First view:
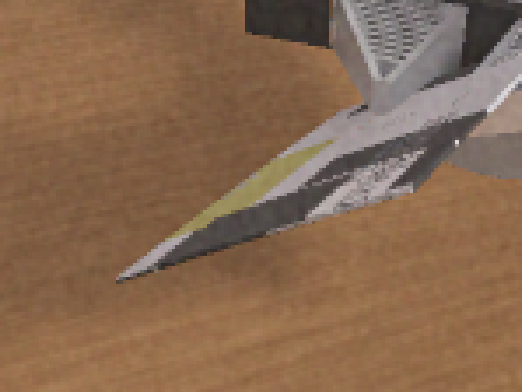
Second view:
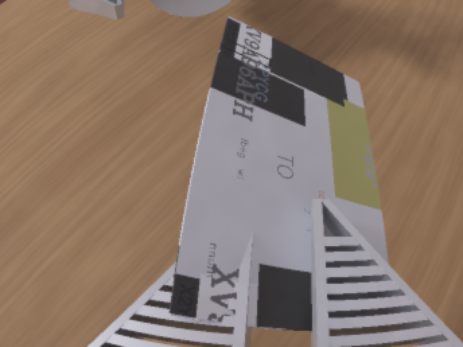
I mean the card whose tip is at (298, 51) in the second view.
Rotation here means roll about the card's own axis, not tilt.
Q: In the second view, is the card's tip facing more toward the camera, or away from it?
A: away
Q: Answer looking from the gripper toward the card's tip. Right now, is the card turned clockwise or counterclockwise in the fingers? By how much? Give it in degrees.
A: 31 degrees clockwise
